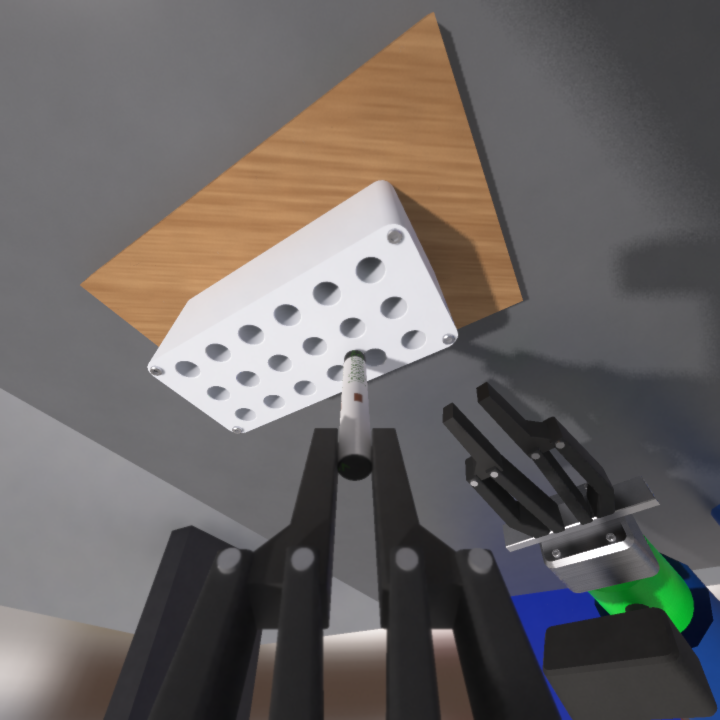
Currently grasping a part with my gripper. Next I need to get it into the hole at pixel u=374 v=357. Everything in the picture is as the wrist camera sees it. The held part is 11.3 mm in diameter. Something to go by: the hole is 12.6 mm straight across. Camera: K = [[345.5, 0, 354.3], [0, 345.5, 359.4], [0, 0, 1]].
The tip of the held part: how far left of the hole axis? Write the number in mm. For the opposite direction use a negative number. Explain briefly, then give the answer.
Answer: Leading end at (354, 359), hole at (374, 357)
Gap along the axis ≈ 3.2 mm
Pushed straight in, it lands at (354, 355)
Its miss has a component of 19.8 px left
Scale that way ≈ 1.9 px/mm
Offset = 19.8 / 1.9 = 10.4 mm
Answer: 10.4

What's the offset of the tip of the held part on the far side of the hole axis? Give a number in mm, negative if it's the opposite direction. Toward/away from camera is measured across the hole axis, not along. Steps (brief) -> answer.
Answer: Leading end at (354, 359), hole at (374, 357)
Gap along the axis ≈ 3.2 mm
Pushed straight in, it lands at (354, 355)
Its miss has a component of 3.9 px toward the camera
Scale that way ≈ 1.42 px/mm
Offset = 3.9 / 1.42 = 2.7 mm
Answer: -2.7

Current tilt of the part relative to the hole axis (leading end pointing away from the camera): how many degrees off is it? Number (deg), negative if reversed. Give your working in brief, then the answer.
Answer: Leading end at (354, 359)
50 mm back along its center line: (354, 416)
If it were straight, that would be at (356, 440)
The difference has a component of 20.7 px toward the camera
At about 1.53 px/mm, that's 20.7 / 1.53 = 13.5 mm
Its back end leans asin(13.5 / 50) = 16° that way, so its leading end points away from the camera
Answer: 16

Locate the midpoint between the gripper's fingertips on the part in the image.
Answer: (354, 447)

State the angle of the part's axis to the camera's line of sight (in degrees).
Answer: 26°

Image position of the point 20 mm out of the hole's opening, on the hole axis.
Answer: (377, 385)

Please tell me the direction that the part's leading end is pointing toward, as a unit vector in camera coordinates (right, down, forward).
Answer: [0.00, -0.44, 0.90]

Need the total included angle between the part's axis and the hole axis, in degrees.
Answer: 16°
